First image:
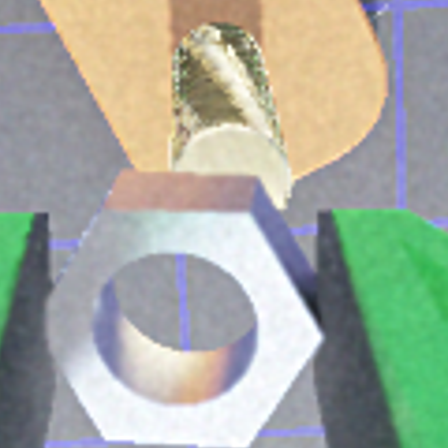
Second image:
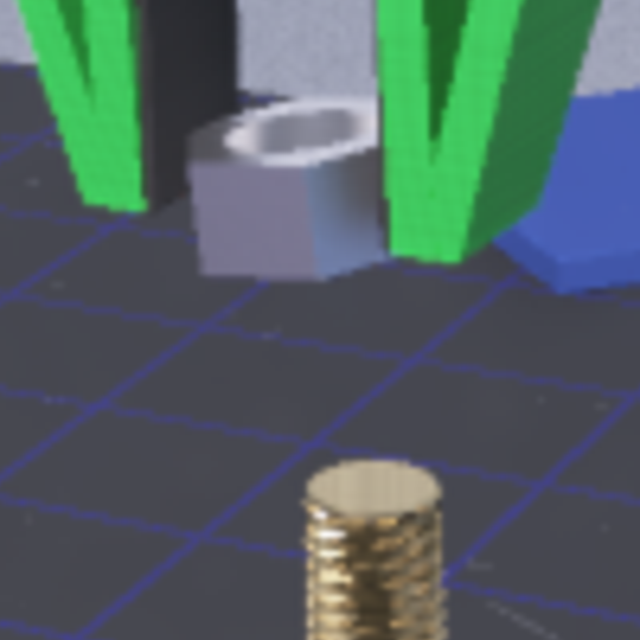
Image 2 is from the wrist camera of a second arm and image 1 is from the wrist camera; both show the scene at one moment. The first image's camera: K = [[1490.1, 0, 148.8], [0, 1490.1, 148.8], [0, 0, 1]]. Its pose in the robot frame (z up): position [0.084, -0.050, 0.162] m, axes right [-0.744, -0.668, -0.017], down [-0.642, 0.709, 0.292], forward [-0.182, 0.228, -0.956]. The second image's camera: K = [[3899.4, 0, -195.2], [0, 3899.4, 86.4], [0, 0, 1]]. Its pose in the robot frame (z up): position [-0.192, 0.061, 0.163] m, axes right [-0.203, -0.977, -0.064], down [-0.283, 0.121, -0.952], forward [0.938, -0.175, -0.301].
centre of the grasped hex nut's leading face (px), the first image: (189, 281)
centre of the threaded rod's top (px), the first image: (231, 182)
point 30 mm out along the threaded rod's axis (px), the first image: (248, 335)
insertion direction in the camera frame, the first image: [0.02, -0.29, 0.96]
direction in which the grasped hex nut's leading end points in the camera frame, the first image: [0.14, -0.29, 0.95]
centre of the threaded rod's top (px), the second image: (372, 486)
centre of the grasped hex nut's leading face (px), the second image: (316, 245)
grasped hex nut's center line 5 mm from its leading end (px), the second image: (307, 178)
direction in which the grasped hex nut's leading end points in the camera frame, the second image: [0.16, 0.96, 0.23]
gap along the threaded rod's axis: 18 mm
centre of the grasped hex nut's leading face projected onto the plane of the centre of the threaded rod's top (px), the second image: (322, 482)
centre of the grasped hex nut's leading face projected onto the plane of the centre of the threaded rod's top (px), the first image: (187, 196)

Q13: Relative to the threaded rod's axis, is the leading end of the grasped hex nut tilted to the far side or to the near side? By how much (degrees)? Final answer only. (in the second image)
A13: near side, 3°

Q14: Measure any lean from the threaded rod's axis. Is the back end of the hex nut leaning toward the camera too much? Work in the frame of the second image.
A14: No

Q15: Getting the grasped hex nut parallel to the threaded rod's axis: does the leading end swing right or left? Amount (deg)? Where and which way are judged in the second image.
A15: left, 6°

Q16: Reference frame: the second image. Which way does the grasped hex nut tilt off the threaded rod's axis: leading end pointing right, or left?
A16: right

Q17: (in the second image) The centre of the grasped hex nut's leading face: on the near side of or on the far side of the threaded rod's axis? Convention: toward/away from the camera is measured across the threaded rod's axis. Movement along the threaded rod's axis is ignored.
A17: far side
